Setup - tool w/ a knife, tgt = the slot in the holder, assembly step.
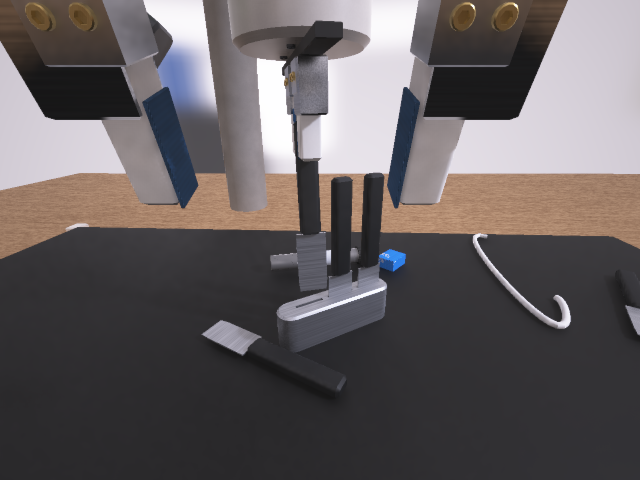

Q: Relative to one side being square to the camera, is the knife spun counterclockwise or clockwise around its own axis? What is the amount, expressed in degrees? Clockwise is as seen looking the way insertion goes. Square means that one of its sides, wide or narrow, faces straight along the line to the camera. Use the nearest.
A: counterclockwise, 8°

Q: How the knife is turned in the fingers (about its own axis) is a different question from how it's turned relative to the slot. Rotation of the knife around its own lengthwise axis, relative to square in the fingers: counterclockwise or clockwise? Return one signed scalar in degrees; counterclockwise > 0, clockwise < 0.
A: -2

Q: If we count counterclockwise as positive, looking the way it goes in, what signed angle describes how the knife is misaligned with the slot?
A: -18°

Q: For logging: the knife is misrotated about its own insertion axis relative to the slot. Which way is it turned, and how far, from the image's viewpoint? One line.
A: clockwise 18 degrees

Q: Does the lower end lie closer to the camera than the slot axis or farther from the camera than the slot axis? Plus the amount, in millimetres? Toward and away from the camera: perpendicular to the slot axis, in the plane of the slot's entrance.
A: farther, 1.5 mm

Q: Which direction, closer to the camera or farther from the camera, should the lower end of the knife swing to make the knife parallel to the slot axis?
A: farther

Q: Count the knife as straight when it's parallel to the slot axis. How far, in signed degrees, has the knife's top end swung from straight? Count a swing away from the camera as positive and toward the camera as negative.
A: +6°
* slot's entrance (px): (309,303)
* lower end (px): (313,289)
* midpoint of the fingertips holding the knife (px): (306,157)
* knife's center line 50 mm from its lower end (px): (310,225)
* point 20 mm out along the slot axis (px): (308,280)
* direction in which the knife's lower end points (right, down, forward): [0.04, 0.95, 0.30]
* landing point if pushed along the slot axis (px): (314,301)
